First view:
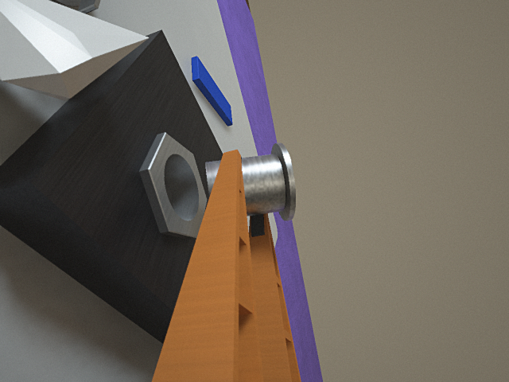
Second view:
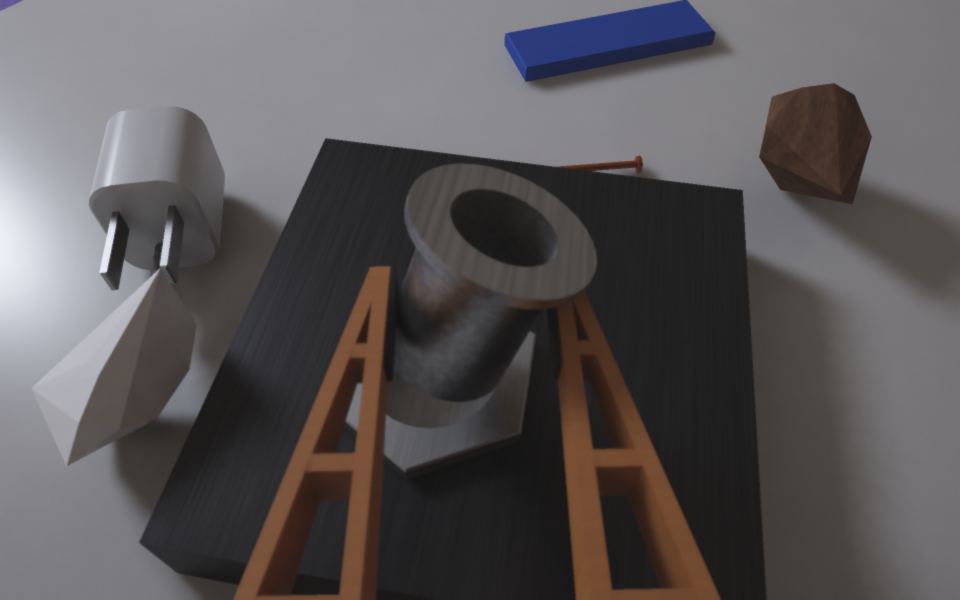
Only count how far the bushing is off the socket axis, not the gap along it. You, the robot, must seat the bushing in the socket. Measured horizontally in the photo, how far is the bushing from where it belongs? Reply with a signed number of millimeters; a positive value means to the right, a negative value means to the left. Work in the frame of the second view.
+3 mm
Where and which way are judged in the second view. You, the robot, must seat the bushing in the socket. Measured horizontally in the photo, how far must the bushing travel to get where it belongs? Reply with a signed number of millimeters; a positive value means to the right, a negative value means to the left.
-3 mm
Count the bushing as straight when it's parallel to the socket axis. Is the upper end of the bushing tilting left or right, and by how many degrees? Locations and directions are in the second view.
Right, 21 degrees
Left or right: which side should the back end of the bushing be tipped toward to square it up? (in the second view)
Left
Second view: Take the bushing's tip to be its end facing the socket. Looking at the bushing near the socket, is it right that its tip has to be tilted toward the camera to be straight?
No
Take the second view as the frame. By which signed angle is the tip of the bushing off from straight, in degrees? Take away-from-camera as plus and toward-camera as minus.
-8°
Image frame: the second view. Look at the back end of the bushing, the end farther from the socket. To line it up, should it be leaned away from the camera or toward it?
Toward it
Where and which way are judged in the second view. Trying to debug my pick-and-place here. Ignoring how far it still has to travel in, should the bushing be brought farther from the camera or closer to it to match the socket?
Farther
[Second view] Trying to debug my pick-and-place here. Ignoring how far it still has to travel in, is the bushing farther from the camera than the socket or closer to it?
Closer
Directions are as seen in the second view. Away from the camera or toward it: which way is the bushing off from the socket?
toward
